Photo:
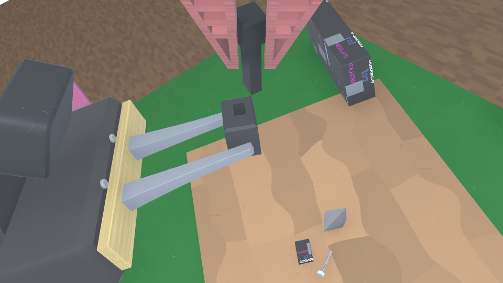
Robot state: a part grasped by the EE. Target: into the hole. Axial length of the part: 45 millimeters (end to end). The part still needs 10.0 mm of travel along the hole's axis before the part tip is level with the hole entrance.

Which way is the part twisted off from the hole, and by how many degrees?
Counterclockwise, 19.5°
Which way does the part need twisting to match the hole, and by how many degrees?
Clockwise, 19.5°
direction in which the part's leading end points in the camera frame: [0.03, 0.57, 0.82]
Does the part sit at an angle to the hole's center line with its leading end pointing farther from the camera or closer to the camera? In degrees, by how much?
farther, 12.1 deg
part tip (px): [252, 86]
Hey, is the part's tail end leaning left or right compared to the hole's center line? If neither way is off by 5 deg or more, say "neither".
neither
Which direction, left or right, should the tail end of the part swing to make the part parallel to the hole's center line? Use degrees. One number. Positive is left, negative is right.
3.4
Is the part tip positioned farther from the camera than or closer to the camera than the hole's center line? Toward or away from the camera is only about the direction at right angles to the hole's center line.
farther
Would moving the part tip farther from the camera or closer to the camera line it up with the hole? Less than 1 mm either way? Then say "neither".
closer
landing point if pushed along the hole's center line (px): [254, 102]
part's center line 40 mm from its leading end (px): [249, 22]
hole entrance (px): [239, 109]
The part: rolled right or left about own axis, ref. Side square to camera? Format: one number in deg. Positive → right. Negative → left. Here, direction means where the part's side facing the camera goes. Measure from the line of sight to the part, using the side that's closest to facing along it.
25.3
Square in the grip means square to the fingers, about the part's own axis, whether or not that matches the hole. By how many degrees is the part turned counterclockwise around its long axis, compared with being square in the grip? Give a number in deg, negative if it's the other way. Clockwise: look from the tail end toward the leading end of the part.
27.3
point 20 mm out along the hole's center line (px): [233, 76]
